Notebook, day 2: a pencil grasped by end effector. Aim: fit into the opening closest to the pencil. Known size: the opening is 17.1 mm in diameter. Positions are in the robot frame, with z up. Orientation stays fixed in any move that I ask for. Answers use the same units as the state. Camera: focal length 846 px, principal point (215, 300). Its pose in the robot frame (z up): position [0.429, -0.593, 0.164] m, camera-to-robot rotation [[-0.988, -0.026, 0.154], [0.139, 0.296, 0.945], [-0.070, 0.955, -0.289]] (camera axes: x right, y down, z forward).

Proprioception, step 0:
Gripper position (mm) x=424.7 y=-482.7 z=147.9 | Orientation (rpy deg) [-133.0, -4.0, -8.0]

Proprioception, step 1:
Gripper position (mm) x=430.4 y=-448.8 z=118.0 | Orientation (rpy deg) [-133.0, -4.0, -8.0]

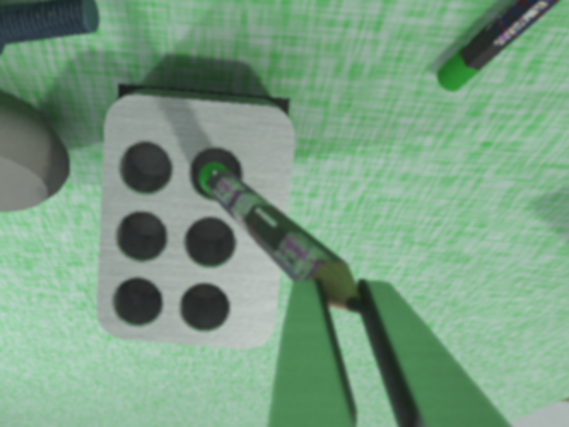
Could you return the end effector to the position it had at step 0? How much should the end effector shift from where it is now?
x=-5.7 y=-33.9 z=29.9
